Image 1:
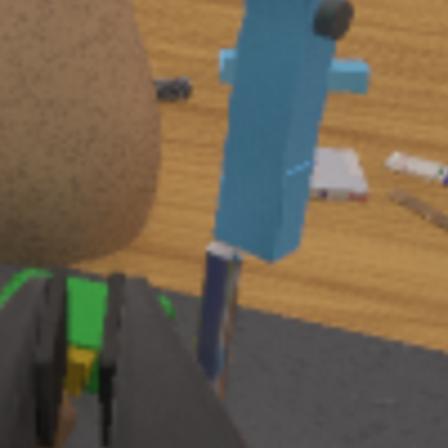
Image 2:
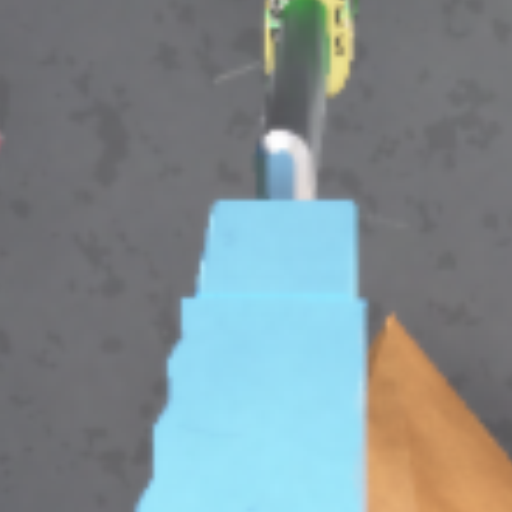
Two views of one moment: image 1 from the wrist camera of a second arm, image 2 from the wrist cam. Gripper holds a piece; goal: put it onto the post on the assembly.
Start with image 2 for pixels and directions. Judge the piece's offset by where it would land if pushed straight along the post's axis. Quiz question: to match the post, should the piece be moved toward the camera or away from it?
Toward it
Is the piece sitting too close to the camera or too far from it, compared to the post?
Too far
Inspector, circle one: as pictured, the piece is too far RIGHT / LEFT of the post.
Right
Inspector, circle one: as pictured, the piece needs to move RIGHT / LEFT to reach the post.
Left
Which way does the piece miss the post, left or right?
right
